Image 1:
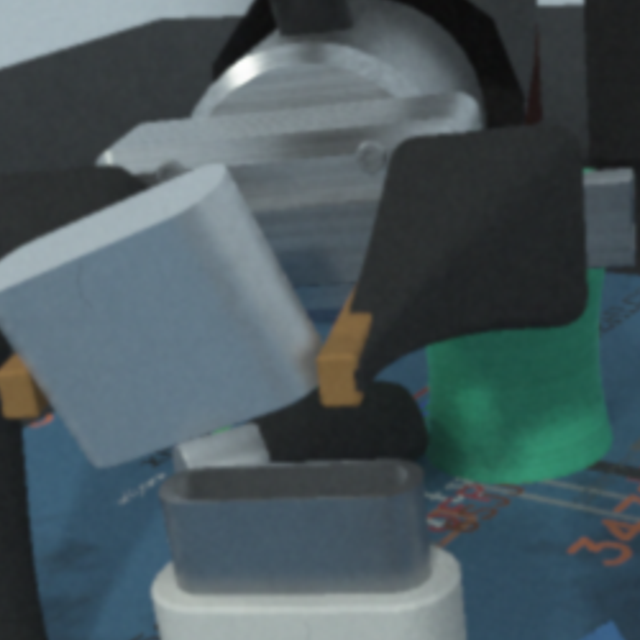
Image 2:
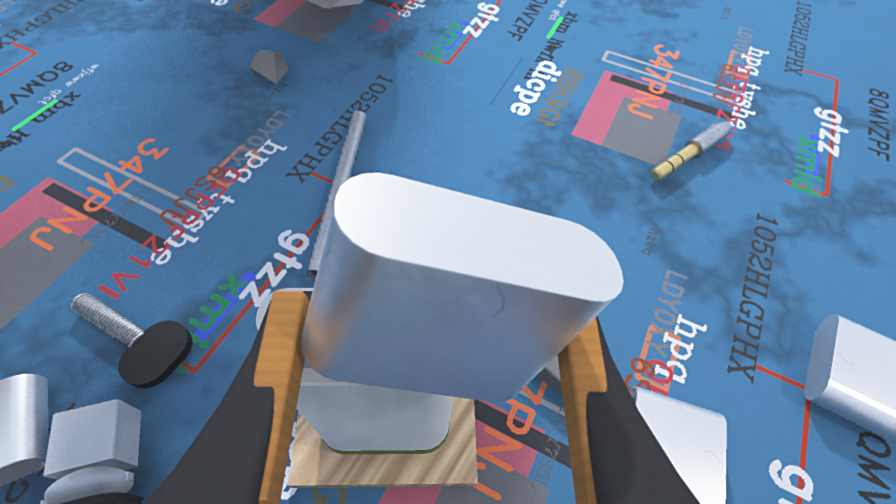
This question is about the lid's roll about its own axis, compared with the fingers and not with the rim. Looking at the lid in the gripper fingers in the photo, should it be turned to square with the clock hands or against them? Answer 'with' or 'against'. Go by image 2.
with
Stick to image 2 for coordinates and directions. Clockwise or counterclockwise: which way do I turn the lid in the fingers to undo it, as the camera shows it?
clockwise
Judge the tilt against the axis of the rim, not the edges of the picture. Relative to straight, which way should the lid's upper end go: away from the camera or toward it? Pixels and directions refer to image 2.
Its upper end should go toward the camera.
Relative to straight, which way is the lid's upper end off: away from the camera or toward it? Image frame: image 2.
Its upper end is off away from the camera.
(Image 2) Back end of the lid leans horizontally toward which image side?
Right
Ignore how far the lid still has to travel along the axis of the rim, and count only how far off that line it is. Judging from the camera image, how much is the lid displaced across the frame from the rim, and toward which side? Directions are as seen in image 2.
9.9 mm toward the right
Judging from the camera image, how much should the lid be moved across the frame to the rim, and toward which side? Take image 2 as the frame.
9.9 mm toward the left
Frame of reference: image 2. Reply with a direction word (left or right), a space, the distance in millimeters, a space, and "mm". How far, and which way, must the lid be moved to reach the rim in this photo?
left 9.9 mm
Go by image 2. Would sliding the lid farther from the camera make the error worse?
No
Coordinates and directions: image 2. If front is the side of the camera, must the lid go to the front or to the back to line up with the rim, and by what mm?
To the back, 12.7 mm.
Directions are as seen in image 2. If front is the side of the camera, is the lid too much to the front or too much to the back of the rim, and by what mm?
Too much to the front, 12.7 mm.
